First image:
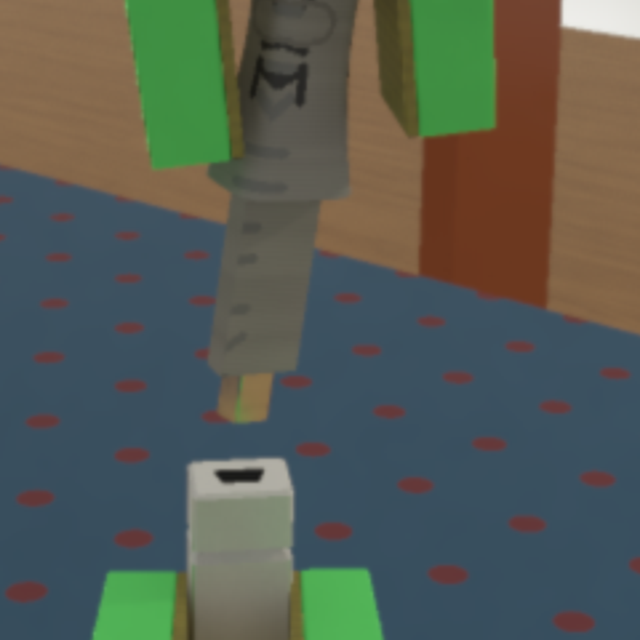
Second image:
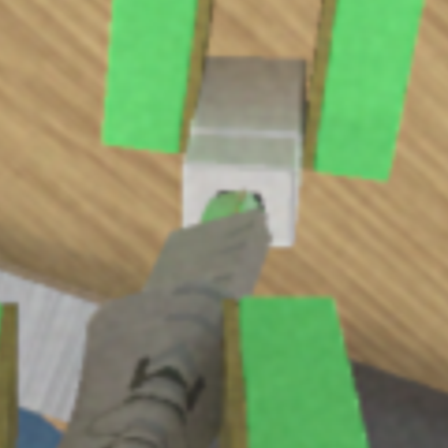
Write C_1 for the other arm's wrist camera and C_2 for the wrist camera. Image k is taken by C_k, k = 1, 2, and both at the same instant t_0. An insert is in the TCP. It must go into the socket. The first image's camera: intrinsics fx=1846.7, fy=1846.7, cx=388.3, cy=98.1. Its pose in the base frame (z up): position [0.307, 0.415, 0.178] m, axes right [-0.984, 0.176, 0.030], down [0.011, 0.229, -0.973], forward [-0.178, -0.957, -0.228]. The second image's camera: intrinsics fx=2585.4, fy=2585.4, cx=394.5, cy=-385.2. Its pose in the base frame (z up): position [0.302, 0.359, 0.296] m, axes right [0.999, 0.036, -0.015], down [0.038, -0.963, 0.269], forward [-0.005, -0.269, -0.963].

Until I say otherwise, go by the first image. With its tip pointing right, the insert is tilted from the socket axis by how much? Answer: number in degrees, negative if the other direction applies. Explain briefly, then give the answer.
Tip at (244, 415)
30 mm back along its center line: (290, 100)
If it were straight, that would be at (249, 98)
The difference has a component of 40.9 px right
At about 11.49 px/mm, that's 40.9 / 11.49 = 3.6 mm
Its rear end leans asin(3.6 / 30) = 7° that way, so its tip points left
Final answer: -7
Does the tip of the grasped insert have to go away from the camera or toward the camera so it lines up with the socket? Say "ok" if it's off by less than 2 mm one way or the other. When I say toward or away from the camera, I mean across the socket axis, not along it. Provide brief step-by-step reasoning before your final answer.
The first image: tip at (244, 415), socket at (240, 475)
The second image: tip at (233, 207), socket at (238, 207)
Let g be the gap along the axis, d the offset away from the first image's camera, and s the offset to the right in the first image
s ≈ 0.4 mm
In the first image it looks 5.4 mm out along the axis: 0.89 g + 0.45 d = 5.4
In the second image it looks 0.1 mm out along the axis: 0.45 g + 0.89 d + 0.01 s = 0.1
Solving: g = 8.1 mm, d = -4.0 mm
Final answer: Away
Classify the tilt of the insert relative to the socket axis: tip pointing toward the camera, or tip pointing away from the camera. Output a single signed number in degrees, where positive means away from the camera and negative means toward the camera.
-1
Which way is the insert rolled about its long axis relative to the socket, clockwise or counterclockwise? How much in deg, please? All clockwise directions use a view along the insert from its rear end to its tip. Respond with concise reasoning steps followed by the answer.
Across its tip, its midline runs from (222, 418) to (267, 413)
Matched to the socket, that would run from (219, 414) to (269, 417)
So it's rolled about 22° counterclockwise
Final answer: Counterclockwise, 22 deg
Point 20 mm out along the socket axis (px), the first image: (242, 276)
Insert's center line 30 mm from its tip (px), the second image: (149, 406)
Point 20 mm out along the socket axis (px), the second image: (220, 328)
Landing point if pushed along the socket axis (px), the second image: (239, 163)
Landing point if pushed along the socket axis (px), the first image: (243, 495)
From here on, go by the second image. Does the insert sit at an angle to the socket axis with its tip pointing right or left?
Right
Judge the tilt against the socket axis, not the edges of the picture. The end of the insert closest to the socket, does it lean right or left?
It leans right.
